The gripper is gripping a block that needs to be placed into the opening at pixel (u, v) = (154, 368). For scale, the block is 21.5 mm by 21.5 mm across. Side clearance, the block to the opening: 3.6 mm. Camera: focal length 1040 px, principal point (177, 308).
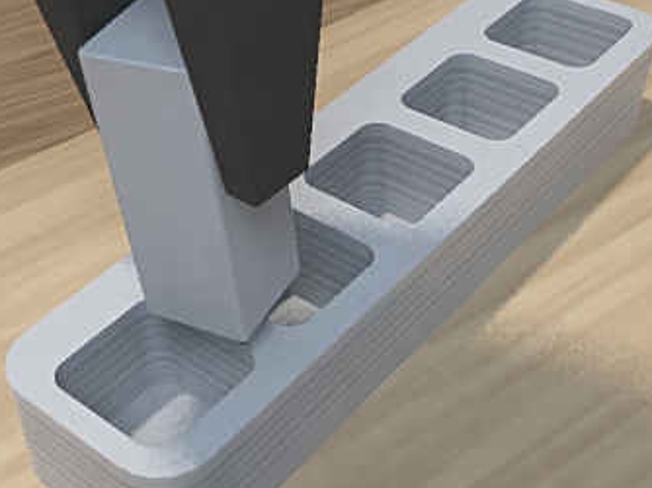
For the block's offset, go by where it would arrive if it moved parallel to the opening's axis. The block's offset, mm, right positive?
14.1 mm
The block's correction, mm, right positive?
-14.1 mm
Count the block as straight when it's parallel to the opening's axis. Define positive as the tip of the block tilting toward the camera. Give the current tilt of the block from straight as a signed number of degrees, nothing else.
2
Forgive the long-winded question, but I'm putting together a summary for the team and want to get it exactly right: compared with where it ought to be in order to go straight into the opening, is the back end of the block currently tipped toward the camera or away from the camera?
Away
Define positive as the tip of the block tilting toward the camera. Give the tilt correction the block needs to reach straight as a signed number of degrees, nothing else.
-2
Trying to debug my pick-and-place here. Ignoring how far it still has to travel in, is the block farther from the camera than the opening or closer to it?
Farther
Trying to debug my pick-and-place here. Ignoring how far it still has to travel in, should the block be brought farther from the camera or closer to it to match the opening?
Closer
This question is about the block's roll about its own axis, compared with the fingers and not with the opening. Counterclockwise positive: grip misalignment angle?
+14°
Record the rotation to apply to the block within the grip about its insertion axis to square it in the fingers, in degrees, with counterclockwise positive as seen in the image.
-14°
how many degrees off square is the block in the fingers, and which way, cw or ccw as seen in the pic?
14° ccw
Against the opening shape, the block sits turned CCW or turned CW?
CCW
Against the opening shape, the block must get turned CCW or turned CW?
CW
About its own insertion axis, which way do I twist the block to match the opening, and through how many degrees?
Clockwise, through 10 degrees.
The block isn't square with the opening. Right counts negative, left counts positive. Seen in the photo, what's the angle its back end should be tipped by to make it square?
-6°
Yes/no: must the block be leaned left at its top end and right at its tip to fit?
no
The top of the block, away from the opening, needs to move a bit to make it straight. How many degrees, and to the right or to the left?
6° to the right
